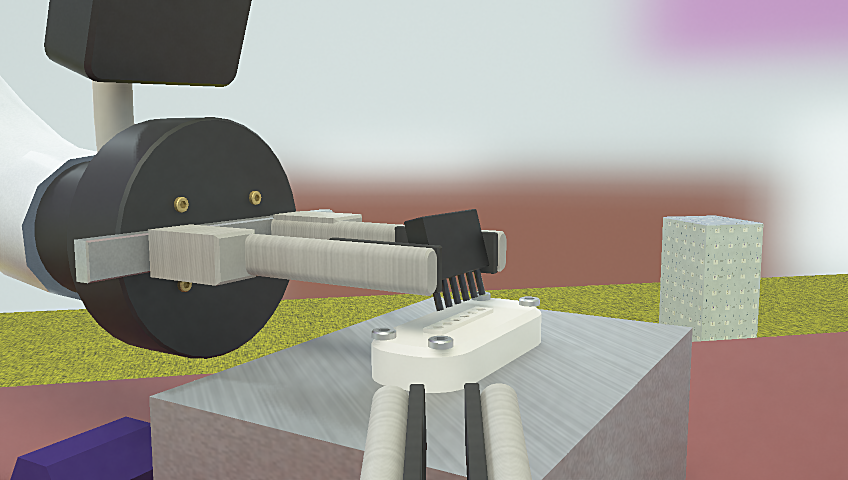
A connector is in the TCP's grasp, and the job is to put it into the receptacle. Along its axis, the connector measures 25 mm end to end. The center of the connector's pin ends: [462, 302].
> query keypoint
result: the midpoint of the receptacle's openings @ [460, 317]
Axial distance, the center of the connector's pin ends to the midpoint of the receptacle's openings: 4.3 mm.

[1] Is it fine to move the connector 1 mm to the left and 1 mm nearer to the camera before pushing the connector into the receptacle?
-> Not yet. Tilt the connector's back end 13° to the right and 8° nearer to the camera, pivoting on its lower end. Then make that move, and push it straight in.

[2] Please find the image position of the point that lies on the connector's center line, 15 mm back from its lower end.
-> [450, 250]

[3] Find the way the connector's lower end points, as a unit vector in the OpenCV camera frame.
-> [0.23, 0.97, -0.02]

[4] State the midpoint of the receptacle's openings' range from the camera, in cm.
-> 21.4 cm

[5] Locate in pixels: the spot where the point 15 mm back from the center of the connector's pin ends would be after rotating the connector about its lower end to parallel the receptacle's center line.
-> [462, 249]

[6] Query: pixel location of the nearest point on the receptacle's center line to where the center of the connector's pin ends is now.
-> [460, 302]

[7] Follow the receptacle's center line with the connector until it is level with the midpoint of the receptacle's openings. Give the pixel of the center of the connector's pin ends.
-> [462, 316]

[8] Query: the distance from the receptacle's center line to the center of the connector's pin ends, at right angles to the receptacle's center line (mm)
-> 1
